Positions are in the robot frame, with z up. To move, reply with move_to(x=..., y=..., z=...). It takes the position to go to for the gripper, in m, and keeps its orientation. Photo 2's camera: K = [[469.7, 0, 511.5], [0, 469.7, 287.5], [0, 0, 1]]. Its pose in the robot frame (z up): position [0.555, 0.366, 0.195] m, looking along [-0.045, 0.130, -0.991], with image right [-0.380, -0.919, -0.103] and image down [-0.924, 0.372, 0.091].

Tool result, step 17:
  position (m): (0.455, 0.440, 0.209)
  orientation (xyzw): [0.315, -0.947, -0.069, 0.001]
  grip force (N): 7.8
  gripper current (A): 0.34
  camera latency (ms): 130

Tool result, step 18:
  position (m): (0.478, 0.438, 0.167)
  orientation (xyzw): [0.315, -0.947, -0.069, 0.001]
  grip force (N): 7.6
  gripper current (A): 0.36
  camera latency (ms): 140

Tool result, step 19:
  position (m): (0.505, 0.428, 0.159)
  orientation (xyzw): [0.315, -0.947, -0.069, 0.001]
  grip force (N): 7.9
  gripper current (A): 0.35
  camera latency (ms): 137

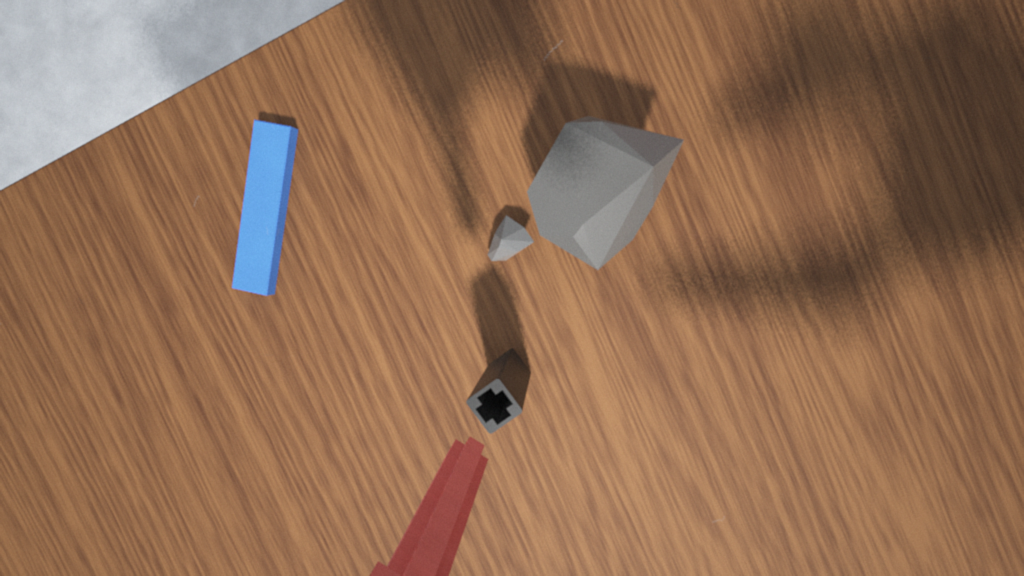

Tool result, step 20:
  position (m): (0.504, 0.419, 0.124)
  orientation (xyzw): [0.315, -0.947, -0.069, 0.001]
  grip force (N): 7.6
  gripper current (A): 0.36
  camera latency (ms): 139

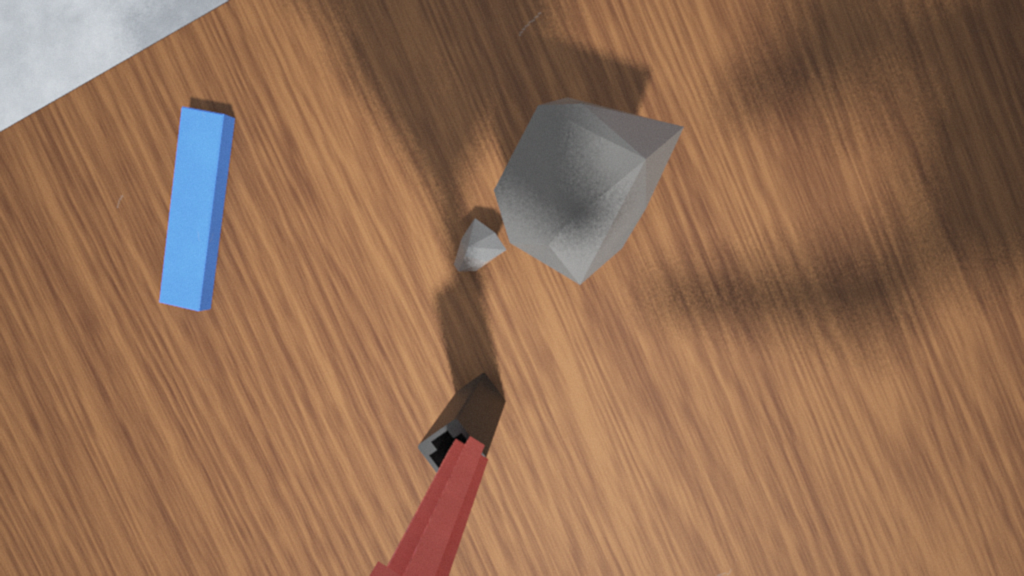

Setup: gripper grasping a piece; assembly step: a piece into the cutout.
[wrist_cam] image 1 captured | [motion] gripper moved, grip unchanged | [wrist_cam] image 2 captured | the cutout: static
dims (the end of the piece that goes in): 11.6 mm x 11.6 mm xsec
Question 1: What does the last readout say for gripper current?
0.36 A
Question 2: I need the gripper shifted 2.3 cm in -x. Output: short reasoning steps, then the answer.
Now at (0.504, 0.419, 0.124)
Move by (-0.023, 0.000, 0.000)
x: 0.504 - 0.023 = 0.481
y: 0.419 + 0.000 = 0.419
z: 0.124 + 0.000 = 0.124
So: move_to(x=0.481, y=0.419, z=0.124)
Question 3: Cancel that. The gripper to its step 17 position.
move_to(x=0.455, y=0.440, z=0.209)
